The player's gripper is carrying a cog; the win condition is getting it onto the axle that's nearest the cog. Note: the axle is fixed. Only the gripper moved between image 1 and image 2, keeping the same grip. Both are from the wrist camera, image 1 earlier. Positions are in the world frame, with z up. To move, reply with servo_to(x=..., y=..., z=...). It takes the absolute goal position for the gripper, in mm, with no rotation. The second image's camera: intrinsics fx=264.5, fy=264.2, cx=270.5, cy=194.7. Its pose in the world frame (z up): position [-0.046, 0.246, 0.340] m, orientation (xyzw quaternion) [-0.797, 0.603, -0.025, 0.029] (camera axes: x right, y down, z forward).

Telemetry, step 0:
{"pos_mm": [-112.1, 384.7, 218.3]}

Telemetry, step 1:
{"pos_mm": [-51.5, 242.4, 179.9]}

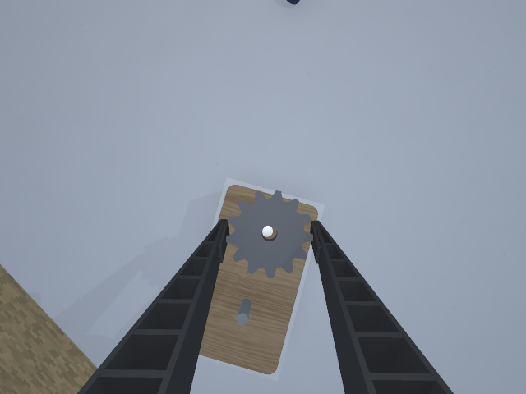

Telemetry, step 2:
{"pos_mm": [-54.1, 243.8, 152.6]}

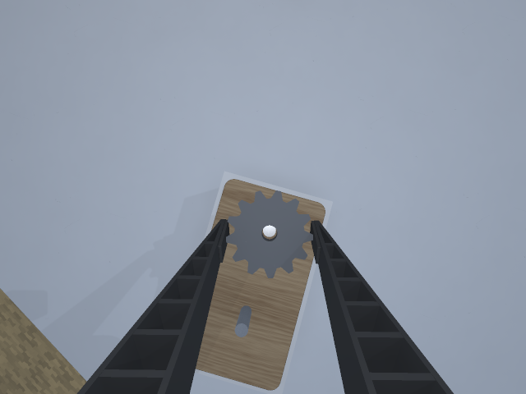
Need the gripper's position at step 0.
[-112.1, 384.7, 218.3]
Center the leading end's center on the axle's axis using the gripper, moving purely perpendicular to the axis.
servo_to(x=-54.1, y=243.8, z=152.6)
